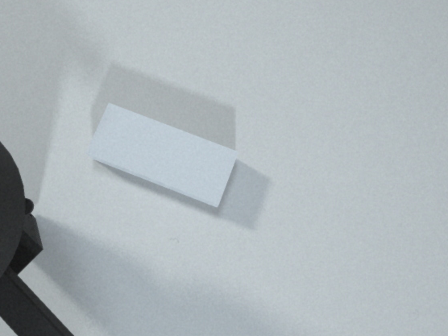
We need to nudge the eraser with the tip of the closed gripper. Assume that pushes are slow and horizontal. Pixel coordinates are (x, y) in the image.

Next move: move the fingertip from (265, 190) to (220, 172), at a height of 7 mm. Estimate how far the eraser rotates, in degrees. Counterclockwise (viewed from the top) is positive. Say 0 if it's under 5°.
0
